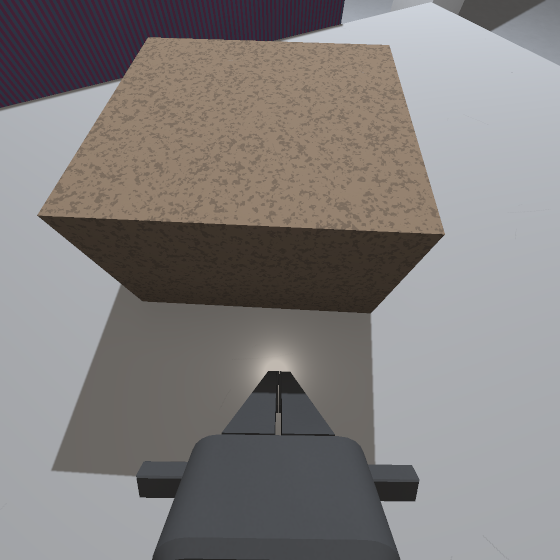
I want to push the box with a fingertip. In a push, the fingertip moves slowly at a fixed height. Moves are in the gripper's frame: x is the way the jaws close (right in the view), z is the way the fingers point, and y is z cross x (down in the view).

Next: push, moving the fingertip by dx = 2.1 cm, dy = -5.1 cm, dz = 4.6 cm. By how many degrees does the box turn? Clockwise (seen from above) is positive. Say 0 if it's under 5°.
-10

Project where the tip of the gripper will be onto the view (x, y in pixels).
[310, 270]

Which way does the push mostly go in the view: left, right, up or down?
up
